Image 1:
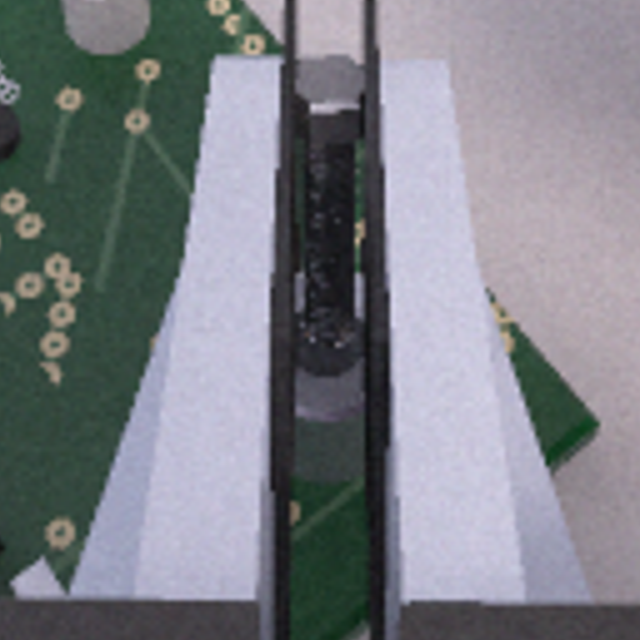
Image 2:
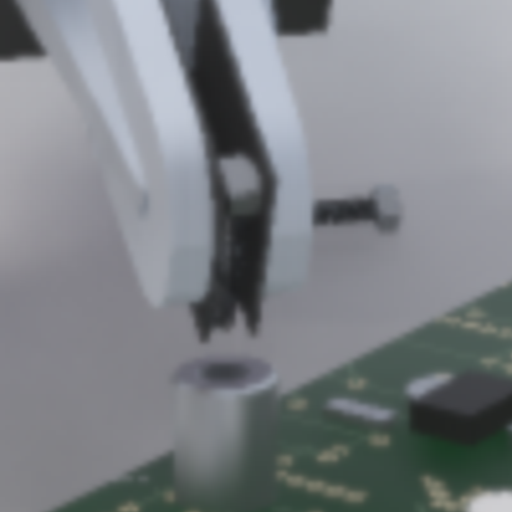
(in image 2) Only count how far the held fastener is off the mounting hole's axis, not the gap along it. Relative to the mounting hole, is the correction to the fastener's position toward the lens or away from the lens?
Toward the lens
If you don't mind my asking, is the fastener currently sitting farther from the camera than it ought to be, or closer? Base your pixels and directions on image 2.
farther
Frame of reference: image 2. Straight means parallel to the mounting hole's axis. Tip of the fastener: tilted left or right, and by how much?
Left by 6°
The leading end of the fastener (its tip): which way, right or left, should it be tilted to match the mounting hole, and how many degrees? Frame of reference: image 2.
Right, 6°
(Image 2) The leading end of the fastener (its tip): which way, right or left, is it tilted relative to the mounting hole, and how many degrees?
Left, 6°
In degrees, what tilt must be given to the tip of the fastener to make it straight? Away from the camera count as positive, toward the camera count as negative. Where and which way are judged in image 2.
-24°
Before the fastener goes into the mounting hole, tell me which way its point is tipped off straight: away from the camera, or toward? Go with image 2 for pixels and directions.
Away
